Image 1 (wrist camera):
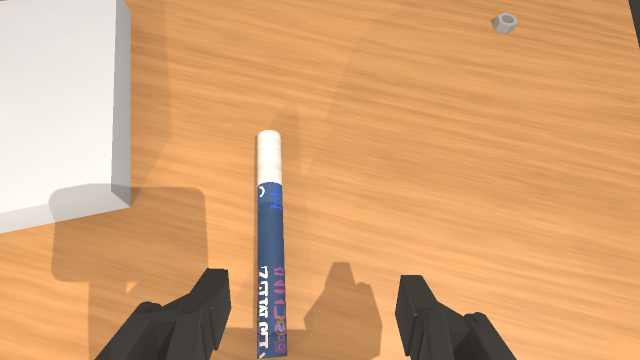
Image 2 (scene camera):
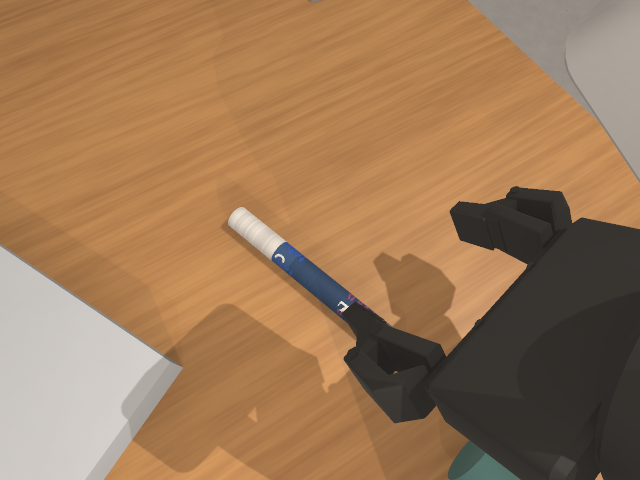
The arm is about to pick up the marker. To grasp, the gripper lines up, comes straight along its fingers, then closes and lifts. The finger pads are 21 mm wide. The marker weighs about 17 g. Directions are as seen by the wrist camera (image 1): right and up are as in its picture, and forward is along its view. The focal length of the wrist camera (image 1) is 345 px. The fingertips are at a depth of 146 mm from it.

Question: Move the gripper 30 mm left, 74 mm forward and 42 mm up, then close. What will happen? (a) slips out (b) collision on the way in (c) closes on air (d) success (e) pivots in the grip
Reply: d

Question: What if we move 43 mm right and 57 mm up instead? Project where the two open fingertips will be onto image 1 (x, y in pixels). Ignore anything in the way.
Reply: (332, 154) and (500, 160)

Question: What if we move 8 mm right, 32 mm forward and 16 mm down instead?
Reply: (261, 300) and (399, 305)

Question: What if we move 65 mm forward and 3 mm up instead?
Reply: (257, 251) and (373, 255)

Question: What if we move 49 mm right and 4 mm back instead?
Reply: (347, 292) and (519, 297)

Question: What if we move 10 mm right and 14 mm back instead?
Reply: (245, 300) and (430, 306)

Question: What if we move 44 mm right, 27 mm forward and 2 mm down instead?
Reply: (332, 277) and (473, 281)

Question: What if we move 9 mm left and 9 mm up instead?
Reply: (208, 266) and (375, 272)
